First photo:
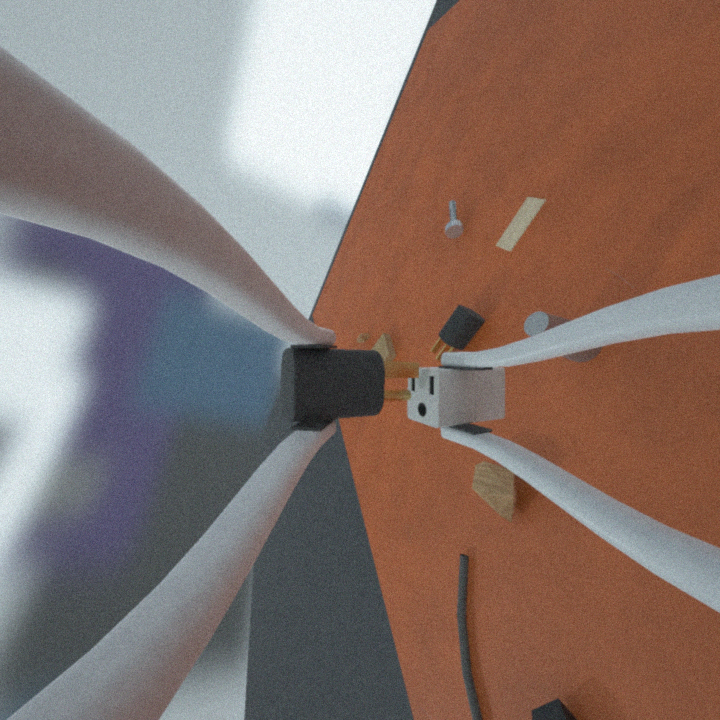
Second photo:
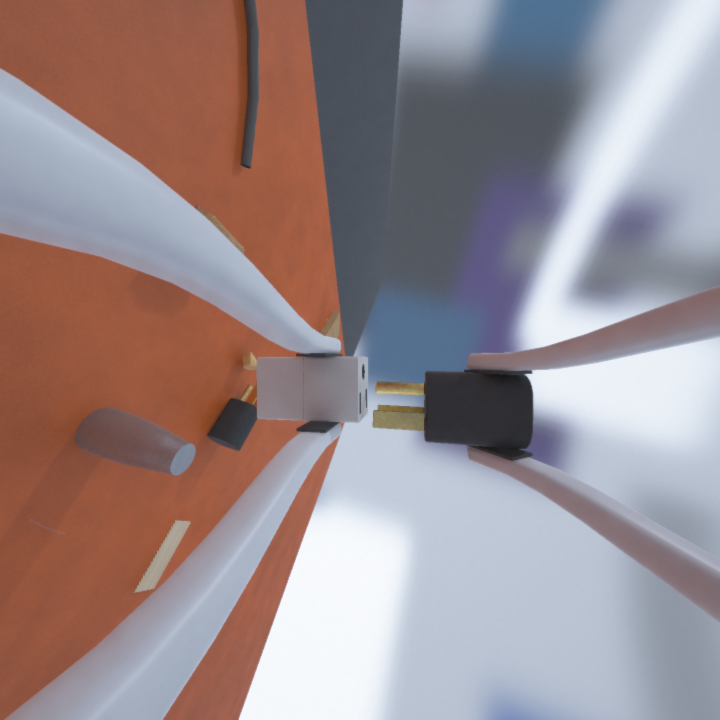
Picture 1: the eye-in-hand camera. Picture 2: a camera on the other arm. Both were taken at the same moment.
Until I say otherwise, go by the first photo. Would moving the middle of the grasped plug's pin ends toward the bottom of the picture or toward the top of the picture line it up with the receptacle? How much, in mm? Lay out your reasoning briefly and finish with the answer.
Tip at (409, 381), receptacle at (422, 395)
Gap along the axis ≈ 4.2 mm
Pushed straight in, it lands at (417, 380)
Its miss has a component of 15.5 px toward the top of the picture
Scale that way ≈ 2.33 px/mm
Offset = 15.5 / 2.33 = 6.7 mm
So: 6.7 mm down
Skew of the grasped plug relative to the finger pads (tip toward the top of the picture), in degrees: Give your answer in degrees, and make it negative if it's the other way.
-1
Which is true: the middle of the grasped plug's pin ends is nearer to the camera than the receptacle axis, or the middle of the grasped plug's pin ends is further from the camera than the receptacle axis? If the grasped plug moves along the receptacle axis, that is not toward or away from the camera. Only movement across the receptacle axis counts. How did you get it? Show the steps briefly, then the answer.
The first photo: tip at (409, 381), receptacle at (422, 395)
The second photo: tip at (375, 402), receptacle at (363, 387)
Let g be the gap along the axis, d the offset away from the first photo's camera, and s the offset downward in the first photo
s ≈ -6.7 mm
In the first photo it looks 4.7 mm out along the axis: 0.79 g + 0.61 d + 0.02 s = 4.7
In the second photo it looks 4.8 mm out along the axis: 0.98 g + 0.18 d - 0.04 s = 4.8
Solving: g = 4.2 mm, d = 2.5 mm
So: Further
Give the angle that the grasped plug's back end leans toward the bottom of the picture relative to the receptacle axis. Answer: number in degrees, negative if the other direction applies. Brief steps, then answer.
Tip at (409, 381)
50 mm back along its center line: (293, 383)
If it were straight, that would be at (293, 387)
The difference has a component of 3.5 px toward the top of the picture
At about 2.81 px/mm, that's 3.5 / 2.81 = 1.2 mm
Its back end leans asin(1.2 / 50) = 1° that way, so its tip points toward the bottom of the picture
So: -1
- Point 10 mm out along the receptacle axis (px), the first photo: (402, 397)
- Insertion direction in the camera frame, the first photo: [0.90, -0.01, 0.44]
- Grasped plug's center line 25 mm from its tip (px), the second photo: (441, 405)
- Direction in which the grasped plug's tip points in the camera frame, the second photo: [-0.98, -0.02, 0.19]
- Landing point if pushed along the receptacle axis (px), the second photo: (365, 402)
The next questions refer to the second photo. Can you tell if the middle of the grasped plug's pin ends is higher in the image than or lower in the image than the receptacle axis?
Lower
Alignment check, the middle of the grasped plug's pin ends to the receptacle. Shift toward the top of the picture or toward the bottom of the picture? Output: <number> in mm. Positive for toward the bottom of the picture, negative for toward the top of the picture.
-5.7
